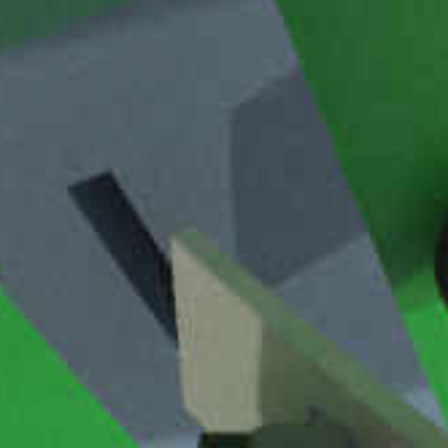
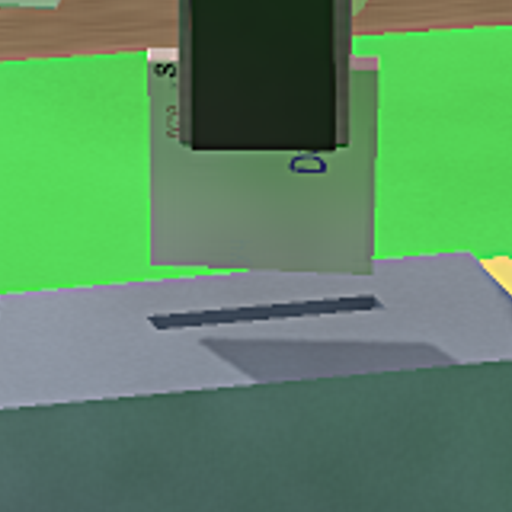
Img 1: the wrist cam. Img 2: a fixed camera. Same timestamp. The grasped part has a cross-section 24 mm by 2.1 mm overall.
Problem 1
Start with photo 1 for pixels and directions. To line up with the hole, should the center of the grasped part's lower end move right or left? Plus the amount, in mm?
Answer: 2.2 mm left

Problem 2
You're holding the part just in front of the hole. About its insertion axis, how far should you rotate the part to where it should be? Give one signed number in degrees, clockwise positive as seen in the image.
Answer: -19°

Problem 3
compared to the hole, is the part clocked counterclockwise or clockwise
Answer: clockwise

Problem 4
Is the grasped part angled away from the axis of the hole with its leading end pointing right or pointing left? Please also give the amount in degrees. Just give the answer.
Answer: 27° left

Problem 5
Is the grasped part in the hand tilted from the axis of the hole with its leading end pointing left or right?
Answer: left

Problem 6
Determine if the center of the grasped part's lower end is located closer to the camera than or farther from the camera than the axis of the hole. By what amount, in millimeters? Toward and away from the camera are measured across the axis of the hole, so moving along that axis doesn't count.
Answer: 0.6 mm farther

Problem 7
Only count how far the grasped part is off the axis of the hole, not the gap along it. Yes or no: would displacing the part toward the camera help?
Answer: Yes
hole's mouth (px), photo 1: (147, 269)
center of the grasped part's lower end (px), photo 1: (186, 323)
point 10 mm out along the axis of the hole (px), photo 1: (166, 357)
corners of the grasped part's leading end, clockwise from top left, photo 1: (168, 234), (190, 222), (200, 394), (182, 406)
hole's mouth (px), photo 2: (266, 312)
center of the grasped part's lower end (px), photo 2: (261, 264)
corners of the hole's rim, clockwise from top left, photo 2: (146, 316), (373, 295), (385, 308), (156, 329)
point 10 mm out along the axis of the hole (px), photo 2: (265, 226)
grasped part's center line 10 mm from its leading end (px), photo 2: (262, 201)
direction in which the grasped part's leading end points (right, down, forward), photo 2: [0.08, 0.76, 0.65]
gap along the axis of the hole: 6.5 mm
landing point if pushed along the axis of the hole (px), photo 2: (261, 319)
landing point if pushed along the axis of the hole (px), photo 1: (172, 268)
